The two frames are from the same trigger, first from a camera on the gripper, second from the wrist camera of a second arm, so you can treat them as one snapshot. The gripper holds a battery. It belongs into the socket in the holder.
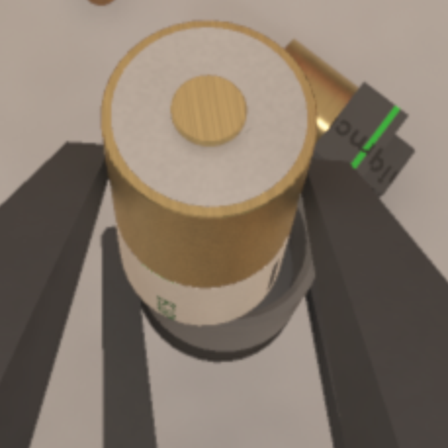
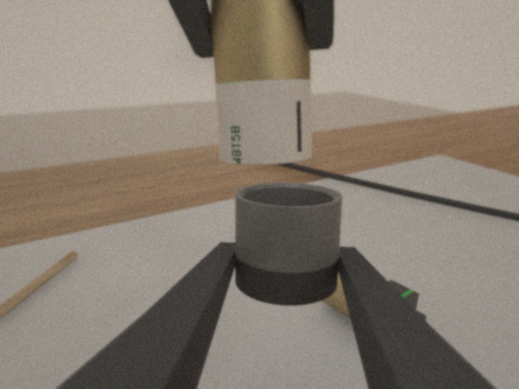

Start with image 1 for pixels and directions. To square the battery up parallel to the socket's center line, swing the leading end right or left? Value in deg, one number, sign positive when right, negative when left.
-3
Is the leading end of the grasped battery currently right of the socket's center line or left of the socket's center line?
left
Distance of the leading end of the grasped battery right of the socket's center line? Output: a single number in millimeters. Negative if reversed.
-4.2
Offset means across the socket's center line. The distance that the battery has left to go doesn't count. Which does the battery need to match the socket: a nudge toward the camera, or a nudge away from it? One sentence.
It needs a nudge away from the camera.
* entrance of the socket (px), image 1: (230, 233)
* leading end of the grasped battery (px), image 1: (200, 243)
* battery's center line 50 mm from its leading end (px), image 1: (208, 112)
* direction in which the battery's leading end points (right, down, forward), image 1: [0.04, 0.51, 0.86]
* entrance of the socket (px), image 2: (288, 193)
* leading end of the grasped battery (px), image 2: (265, 158)
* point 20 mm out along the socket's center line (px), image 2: (290, 126)
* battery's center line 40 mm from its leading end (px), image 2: (260, 8)
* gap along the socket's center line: 11.2 mm
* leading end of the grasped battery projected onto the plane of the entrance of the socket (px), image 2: (265, 196)
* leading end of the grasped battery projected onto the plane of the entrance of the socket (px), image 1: (195, 264)
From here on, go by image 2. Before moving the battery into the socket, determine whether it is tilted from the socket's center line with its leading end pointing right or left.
right
